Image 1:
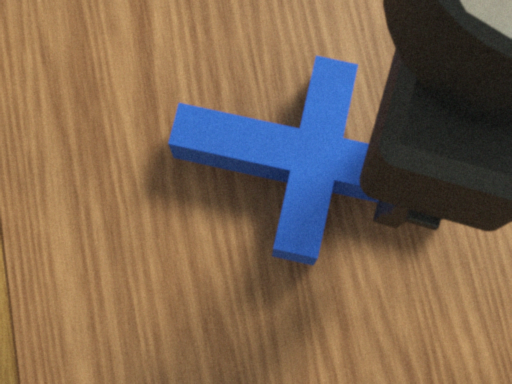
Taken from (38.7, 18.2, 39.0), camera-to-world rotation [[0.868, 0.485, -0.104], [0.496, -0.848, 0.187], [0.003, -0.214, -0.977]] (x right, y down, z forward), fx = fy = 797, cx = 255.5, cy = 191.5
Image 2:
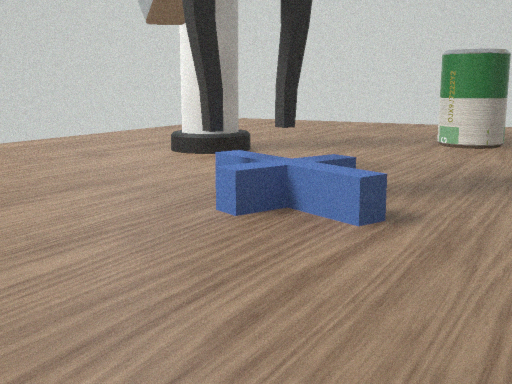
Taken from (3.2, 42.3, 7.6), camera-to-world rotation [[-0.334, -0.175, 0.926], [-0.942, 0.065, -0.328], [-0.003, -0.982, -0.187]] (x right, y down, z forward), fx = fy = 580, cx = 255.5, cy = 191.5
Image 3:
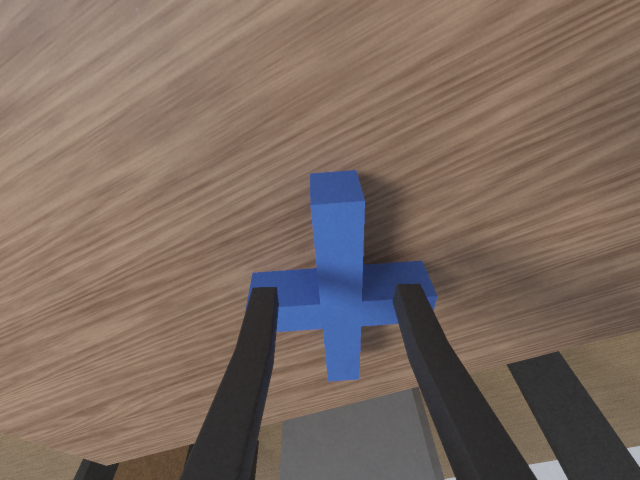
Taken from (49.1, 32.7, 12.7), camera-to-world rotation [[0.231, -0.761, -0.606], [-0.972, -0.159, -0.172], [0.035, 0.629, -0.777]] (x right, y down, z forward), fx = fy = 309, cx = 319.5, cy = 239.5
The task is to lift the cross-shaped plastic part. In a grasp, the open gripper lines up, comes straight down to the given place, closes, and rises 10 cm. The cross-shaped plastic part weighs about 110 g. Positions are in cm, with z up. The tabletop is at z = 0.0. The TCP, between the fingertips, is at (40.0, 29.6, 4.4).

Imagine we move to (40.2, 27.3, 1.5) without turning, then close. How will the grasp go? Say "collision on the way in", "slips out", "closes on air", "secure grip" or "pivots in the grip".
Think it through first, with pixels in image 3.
Open fingertips: (330, 252) and (427, 250)
Their height above the table: 1.5 cm
Way in: a finger hits the cross-shaped plastic part at (331, 258).
Answer: collision on the way in

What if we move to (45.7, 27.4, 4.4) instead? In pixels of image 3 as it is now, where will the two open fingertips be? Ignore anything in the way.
(379, 180) and (532, 178)

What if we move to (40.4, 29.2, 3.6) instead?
(291, 277) and (403, 274)
